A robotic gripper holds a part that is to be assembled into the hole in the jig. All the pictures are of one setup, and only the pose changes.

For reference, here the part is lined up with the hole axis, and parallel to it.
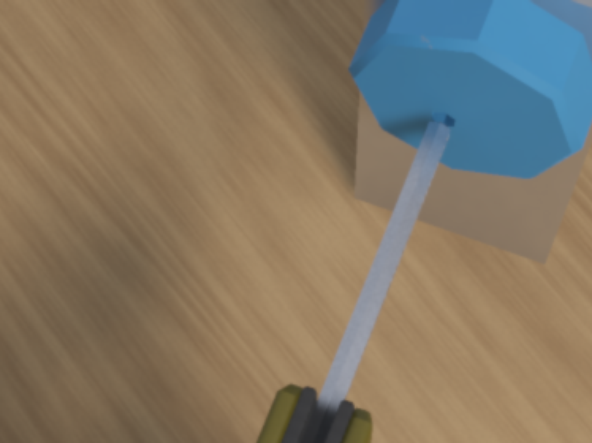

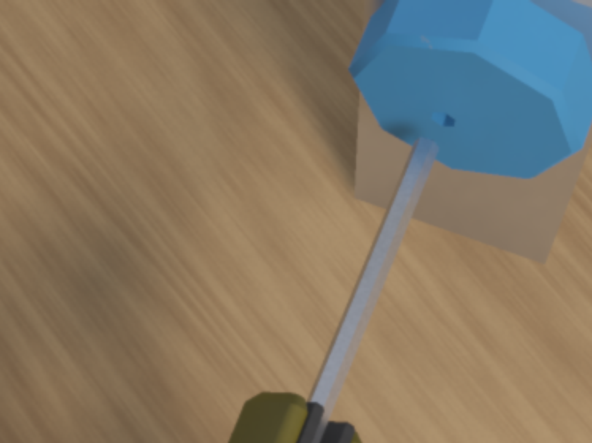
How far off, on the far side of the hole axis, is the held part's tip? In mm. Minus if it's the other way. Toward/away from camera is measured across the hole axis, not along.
+2.0
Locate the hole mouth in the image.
[443, 119]
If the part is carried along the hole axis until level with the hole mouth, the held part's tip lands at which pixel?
[435, 123]
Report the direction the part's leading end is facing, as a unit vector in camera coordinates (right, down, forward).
[0.35, -0.87, 0.36]

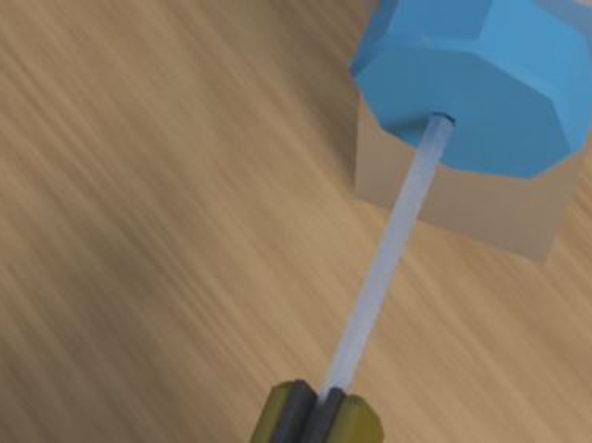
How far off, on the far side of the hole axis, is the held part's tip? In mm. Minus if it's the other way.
0.0
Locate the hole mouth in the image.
[443, 119]
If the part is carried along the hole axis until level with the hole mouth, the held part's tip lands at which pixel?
[442, 119]
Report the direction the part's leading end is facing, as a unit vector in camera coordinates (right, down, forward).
[0.35, -0.89, 0.31]

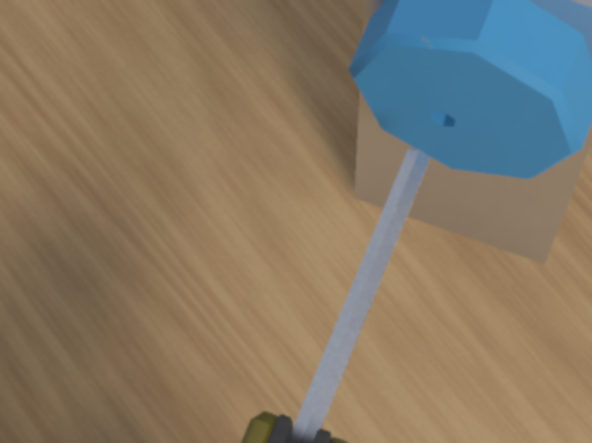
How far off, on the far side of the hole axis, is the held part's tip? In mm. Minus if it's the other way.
-2.6
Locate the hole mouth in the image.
[443, 119]
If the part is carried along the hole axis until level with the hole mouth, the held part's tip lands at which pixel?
[437, 108]
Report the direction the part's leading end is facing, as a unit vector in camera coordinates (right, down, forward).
[0.34, -0.85, 0.39]

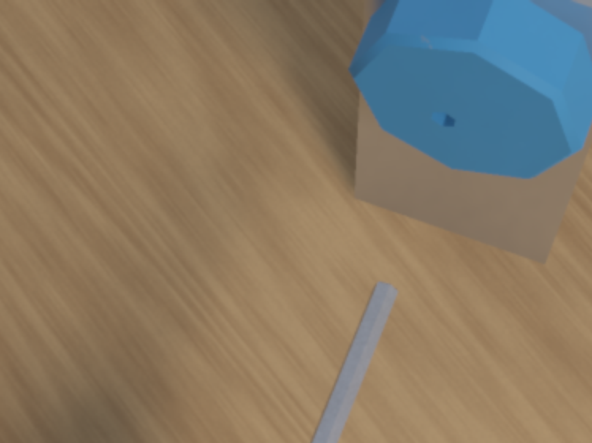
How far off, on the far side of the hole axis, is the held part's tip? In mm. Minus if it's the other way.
+9.4
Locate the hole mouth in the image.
[443, 119]
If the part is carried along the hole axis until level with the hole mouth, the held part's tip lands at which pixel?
[440, 149]
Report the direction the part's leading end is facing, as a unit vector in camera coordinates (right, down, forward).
[0.35, -0.87, 0.33]

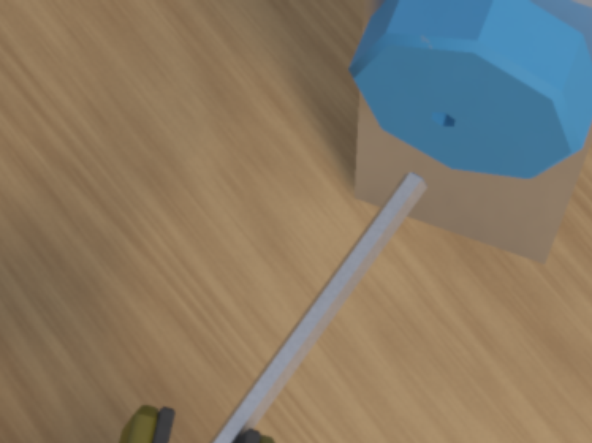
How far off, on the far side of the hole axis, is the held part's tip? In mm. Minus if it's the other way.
-1.6
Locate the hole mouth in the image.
[443, 119]
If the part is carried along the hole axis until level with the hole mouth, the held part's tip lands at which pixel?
[443, 113]
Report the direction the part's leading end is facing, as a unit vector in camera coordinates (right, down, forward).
[0.55, -0.79, 0.26]

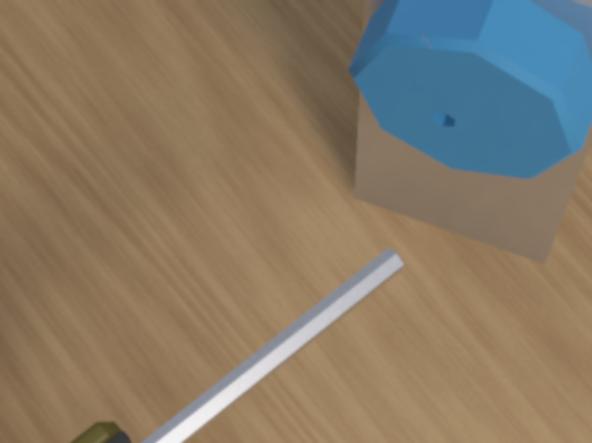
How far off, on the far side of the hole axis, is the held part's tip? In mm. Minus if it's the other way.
+1.0
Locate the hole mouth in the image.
[443, 119]
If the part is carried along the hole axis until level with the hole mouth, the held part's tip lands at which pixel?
[449, 124]
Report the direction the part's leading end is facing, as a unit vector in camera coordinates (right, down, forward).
[0.75, -0.61, 0.25]

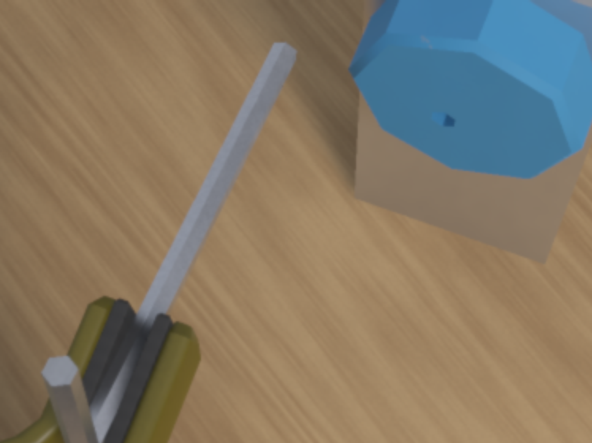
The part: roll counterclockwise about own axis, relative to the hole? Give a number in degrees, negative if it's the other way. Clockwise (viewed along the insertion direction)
0
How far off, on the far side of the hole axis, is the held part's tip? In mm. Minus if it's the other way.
-6.4
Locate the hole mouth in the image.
[443, 119]
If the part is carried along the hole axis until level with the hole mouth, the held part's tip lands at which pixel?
[294, 30]
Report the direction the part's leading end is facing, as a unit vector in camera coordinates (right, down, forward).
[0.35, -0.84, 0.42]
